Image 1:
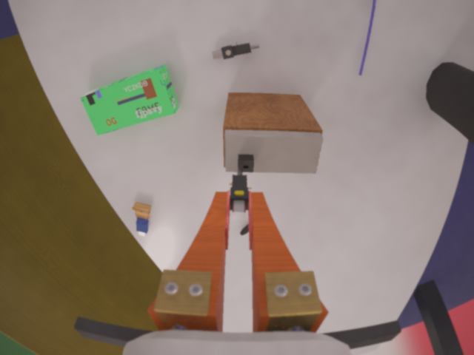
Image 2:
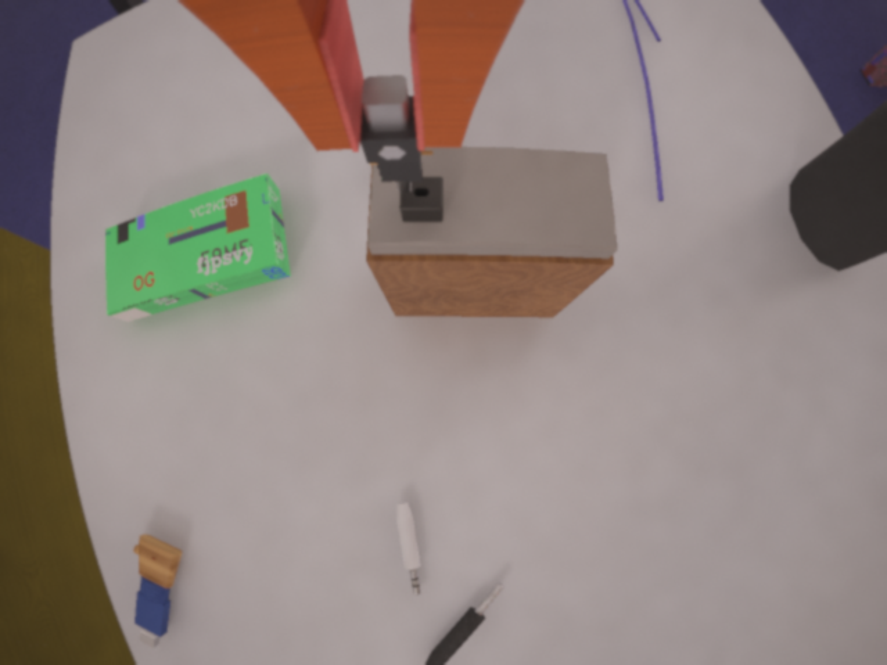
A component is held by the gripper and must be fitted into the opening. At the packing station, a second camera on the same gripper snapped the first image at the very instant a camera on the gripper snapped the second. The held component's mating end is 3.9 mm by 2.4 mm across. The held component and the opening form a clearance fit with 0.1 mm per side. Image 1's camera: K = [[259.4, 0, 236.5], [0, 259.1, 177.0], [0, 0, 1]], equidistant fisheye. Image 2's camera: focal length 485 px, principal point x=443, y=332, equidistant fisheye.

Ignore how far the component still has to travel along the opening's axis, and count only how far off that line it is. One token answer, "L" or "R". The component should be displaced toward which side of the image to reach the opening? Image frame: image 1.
R

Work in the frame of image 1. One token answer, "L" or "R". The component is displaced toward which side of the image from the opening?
L

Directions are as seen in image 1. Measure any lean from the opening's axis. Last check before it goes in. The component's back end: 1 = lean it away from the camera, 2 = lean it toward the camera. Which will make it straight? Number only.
2
